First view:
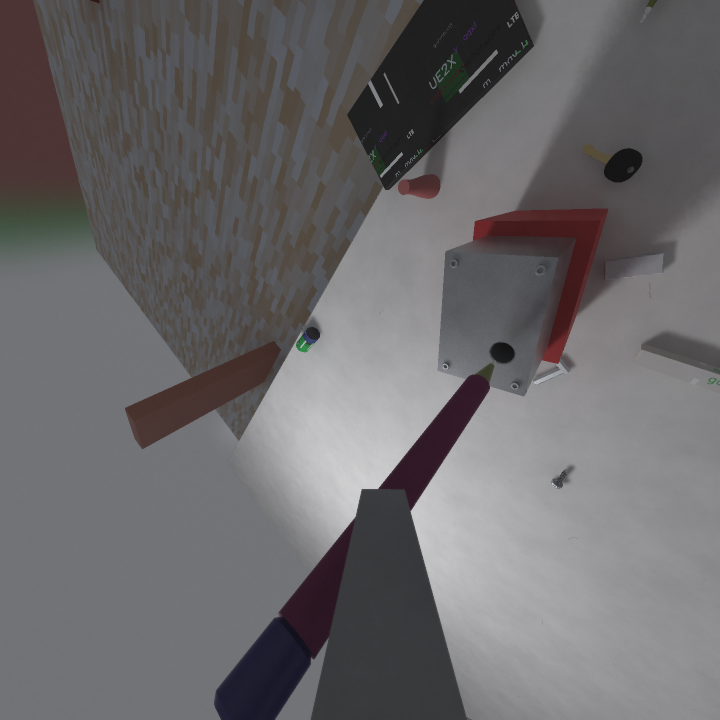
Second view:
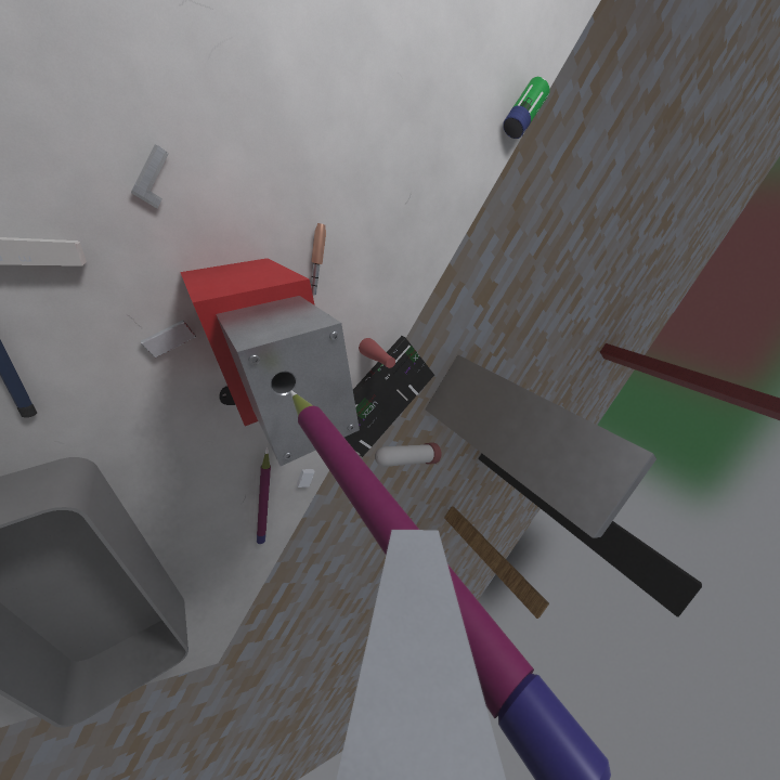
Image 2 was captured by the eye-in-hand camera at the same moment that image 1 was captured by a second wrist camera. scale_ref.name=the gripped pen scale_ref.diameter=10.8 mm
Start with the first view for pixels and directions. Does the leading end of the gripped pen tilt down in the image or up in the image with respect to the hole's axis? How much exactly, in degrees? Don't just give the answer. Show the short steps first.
Leading end at (494, 360)
50 mm back along its center line: (455, 415)
If it were straight, that would be at (455, 414)
The difference has a component of 0.8 px down in the image
At about 1.97 px/mm, that's 0.8 / 1.97 = 0.4 mm
Its back end leans asin(0.4 / 50) = 0° that way
=> 0 degrees
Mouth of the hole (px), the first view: (501, 353)
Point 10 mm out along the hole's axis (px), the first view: (496, 361)
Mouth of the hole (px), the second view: (284, 383)
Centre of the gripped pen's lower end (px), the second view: (291, 391)
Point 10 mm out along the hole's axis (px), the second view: (290, 392)
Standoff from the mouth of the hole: 10.1 mm
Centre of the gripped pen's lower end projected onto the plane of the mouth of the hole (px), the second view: (285, 382)
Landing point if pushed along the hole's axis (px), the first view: (500, 352)
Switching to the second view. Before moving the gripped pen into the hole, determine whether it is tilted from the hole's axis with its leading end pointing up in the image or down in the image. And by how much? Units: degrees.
0 degrees
